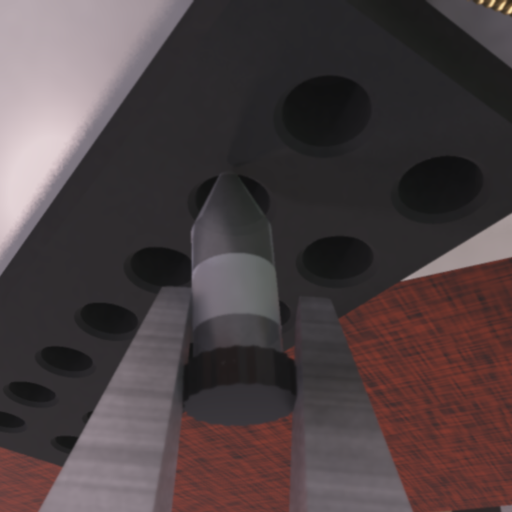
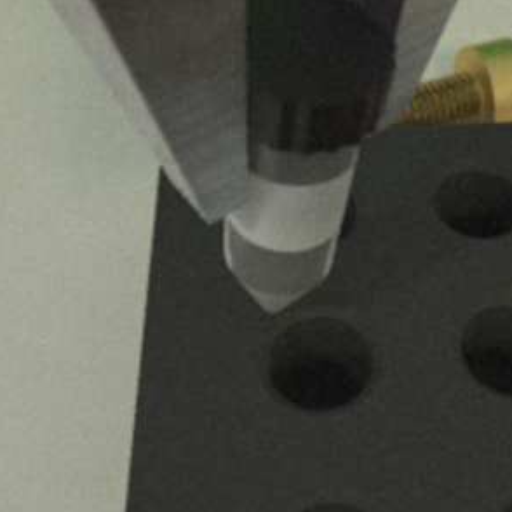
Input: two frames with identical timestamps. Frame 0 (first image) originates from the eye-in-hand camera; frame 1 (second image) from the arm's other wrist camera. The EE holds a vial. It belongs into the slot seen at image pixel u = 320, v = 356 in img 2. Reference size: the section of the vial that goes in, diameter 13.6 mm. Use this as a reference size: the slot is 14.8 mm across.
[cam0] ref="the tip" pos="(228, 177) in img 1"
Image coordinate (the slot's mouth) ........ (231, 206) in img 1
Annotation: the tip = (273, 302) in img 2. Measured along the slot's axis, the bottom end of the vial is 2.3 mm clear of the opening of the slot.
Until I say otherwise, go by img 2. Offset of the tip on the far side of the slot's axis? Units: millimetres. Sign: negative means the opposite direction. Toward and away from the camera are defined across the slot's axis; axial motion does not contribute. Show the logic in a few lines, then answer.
Img 2: tip at (273, 302), slot at (320, 356)
Img 1: tip at (228, 177), slot at (231, 206)
Let g be the gap along the axis, d the offset away from img 2's camera, and s the offset to the right in img 2
s ≈ -5.6 mm
In img 2 it looks 8.1 mm out along the axis: 0.48 g + 0.88 d + 0.05 s = 8.1
In img 1 it looks -5.2 mm out along the axis: 0.72 g - 0.61 d + 0.32 s = -5.2
Solving: g = 2.3 mm, d = 8.3 mm
Final answer: +8.3
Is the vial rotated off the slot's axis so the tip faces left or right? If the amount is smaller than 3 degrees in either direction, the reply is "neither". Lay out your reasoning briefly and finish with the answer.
Tip at (273, 302)
30 mm back along its center line: (291, 149)
If it were straight, that would be at (247, 147)
The difference has a component of 43.4 px right
At about 9.55 px/mm, that's 43.4 / 9.55 = 4.5 mm
Its tail end leans asin(4.5 / 30) = 9° that way, so its tip points left
Final answer: Left
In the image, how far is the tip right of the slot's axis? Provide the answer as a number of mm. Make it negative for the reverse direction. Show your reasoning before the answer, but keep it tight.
Tip at (273, 302), slot at (320, 356)
Gap along the axis ≈ 2.3 mm
Pushed straight in, it lands at (274, 311)
Its miss has a component of 40.0 px left
Scale that way ≈ 7.11 px/mm
Offset = 40.0 / 7.11 = 5.6 mm
Final answer: -5.6
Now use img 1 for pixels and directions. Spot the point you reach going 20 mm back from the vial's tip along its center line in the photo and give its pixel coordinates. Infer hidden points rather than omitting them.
(233, 270)
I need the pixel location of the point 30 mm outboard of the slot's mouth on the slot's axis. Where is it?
(218, 336)
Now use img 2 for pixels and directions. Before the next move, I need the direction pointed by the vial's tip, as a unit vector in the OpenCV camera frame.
[-0.17, 0.54, 0.83]
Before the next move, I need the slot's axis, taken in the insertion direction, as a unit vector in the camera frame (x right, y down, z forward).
[-0.01, 0.54, 0.84]
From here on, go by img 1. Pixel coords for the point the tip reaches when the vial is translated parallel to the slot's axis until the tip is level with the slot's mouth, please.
(229, 168)
